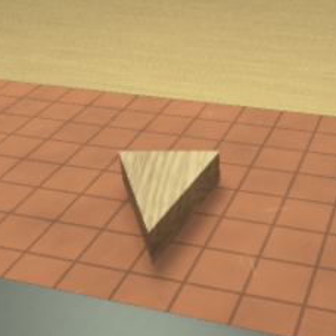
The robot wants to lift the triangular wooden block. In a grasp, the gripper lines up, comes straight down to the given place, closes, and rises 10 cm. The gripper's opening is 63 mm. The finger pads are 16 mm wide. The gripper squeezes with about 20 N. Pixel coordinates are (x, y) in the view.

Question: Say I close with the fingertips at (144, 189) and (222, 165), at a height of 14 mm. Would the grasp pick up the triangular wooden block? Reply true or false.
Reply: false
